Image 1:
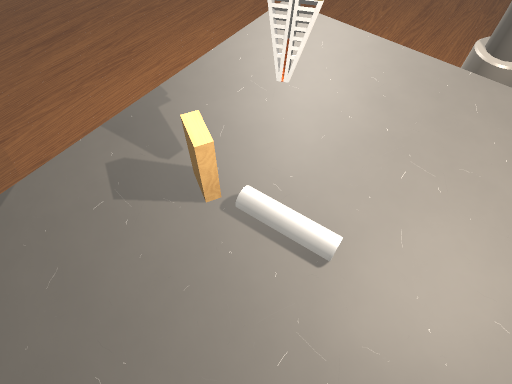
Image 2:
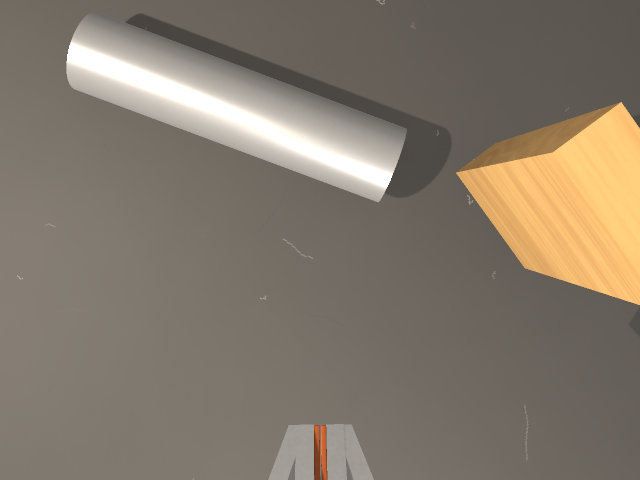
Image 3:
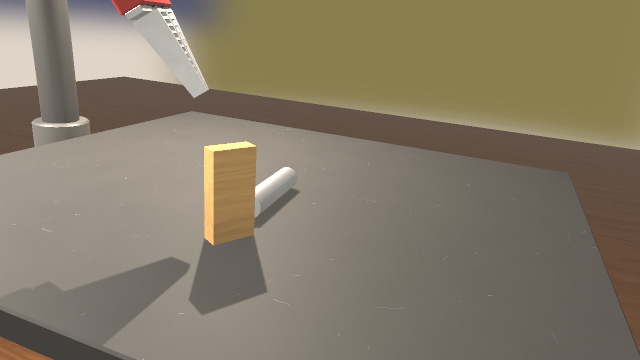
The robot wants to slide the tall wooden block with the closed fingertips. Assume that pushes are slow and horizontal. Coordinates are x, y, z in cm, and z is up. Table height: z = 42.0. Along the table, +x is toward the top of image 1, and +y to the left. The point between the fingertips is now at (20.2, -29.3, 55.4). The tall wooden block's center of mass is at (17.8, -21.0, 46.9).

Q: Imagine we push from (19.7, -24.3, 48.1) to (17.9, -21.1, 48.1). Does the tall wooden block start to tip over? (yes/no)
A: yes
